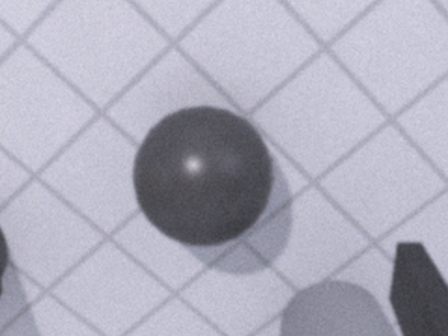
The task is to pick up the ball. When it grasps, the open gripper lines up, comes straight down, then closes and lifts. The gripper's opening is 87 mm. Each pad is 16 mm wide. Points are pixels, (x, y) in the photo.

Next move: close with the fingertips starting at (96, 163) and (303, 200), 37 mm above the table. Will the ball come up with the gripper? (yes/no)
yes
